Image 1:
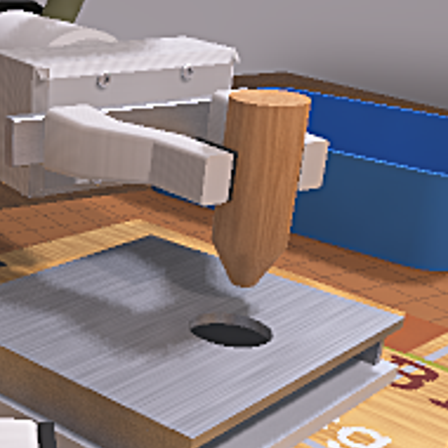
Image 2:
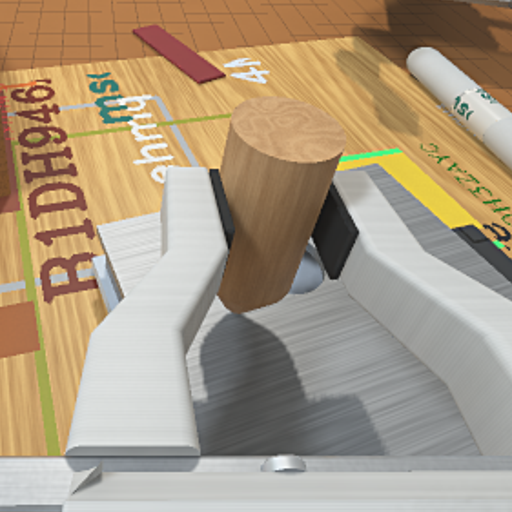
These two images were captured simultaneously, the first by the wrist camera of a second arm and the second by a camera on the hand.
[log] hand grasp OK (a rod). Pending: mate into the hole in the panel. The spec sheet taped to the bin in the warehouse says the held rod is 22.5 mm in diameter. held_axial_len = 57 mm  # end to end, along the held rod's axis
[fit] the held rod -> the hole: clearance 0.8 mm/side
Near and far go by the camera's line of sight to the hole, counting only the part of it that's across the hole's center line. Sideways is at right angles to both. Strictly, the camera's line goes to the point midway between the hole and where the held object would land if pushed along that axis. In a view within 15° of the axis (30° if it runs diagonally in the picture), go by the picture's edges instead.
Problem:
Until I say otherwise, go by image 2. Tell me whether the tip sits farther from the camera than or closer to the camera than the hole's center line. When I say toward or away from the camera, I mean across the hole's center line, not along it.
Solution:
closer
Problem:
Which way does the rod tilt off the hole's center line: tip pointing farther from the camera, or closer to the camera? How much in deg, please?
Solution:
closer, 0.9 degrees
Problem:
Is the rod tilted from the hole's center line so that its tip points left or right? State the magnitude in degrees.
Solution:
left, 1.0 degrees
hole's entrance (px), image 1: [230, 329]
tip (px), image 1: [243, 282]
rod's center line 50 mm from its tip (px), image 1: [266, 122]
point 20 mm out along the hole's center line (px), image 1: [240, 265]
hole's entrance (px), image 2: [283, 260]
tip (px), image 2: [236, 300]
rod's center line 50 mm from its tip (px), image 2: [279, 154]
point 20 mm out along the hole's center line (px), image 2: [298, 212]
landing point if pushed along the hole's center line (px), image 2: [233, 312]
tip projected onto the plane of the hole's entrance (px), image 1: [240, 297]
